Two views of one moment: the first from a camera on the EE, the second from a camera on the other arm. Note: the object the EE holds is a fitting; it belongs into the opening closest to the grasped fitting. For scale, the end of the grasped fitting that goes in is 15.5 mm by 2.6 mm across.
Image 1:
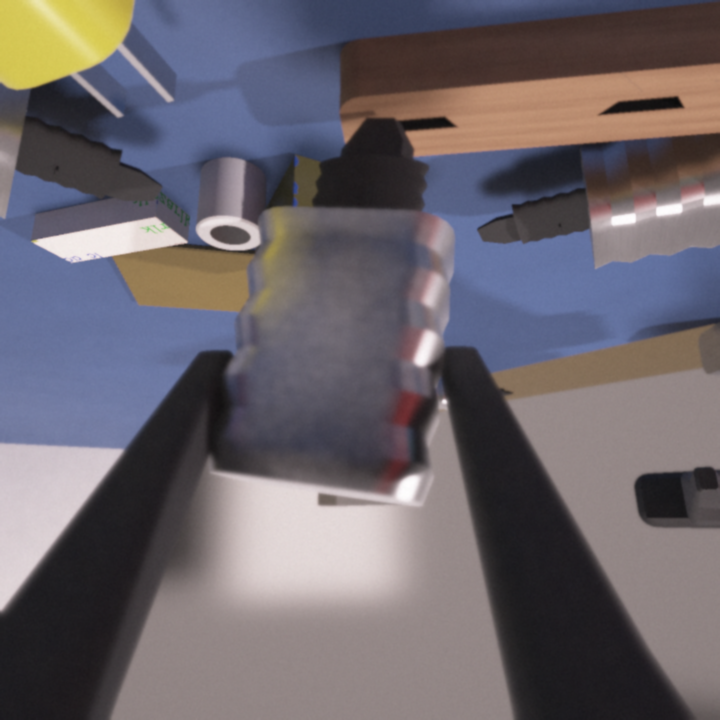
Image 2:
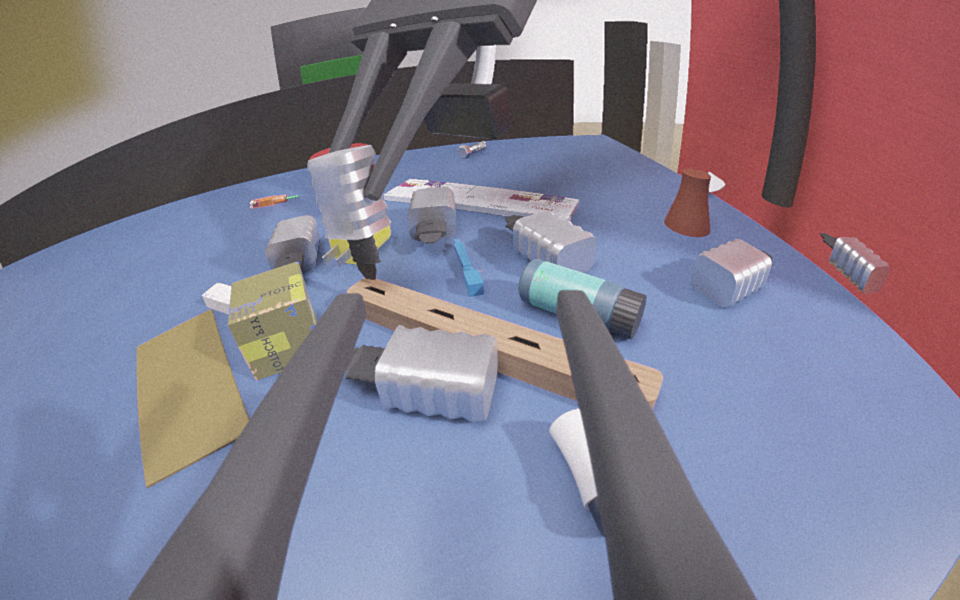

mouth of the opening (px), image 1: (417, 124)
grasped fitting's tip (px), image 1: (380, 120)
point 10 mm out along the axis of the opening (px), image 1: (419, 164)
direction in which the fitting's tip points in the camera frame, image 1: [0.14, -0.94, 0.30]
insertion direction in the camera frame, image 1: [-0.01, -0.97, 0.26]
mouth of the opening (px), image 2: (375, 290)
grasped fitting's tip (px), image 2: (371, 279)
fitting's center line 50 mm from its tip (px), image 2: (349, 198)
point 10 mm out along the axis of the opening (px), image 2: (372, 275)
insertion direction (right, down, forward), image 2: [0.05, 0.81, 0.59]
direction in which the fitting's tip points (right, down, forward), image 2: [0.15, 0.87, 0.48]
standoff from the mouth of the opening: 2 mm
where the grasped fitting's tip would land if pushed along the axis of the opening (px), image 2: (372, 282)
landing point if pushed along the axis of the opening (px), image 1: (380, 110)

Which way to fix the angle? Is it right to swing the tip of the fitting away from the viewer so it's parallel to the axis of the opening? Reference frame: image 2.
yes

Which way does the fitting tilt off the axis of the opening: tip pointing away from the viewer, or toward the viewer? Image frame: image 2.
toward

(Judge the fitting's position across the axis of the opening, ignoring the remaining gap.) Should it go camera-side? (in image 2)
Yes.

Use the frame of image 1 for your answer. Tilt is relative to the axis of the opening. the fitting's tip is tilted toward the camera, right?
no

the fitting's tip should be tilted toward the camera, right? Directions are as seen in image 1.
yes
